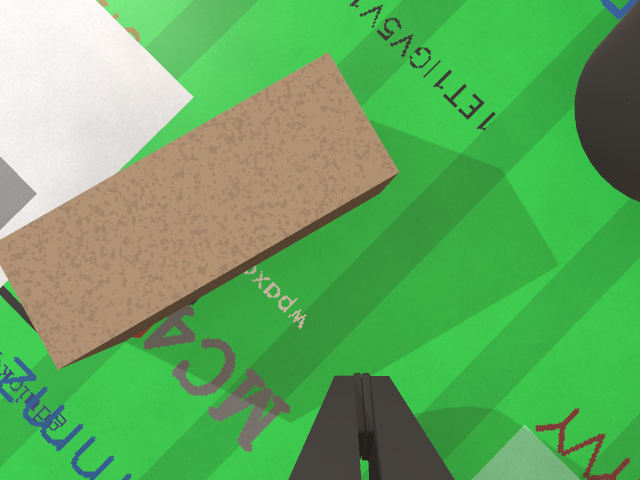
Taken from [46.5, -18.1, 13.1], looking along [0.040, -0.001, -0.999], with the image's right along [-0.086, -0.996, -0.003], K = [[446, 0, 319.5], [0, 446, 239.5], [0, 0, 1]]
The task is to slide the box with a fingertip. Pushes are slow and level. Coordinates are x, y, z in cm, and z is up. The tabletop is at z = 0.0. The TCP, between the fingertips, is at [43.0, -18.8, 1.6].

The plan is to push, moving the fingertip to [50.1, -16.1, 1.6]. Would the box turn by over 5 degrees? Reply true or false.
true

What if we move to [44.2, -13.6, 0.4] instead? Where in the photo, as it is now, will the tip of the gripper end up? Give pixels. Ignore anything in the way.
[166, 350]

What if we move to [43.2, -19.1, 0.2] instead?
[364, 367]

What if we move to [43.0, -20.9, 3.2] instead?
[459, 401]

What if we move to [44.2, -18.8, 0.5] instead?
[352, 337]
